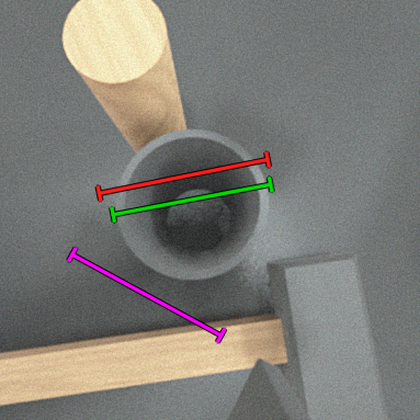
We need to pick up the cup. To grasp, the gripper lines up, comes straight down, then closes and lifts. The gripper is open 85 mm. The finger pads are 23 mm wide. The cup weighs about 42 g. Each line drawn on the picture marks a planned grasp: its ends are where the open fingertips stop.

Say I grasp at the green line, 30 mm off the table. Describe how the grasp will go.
It's held firmly, and lifts cleanly.
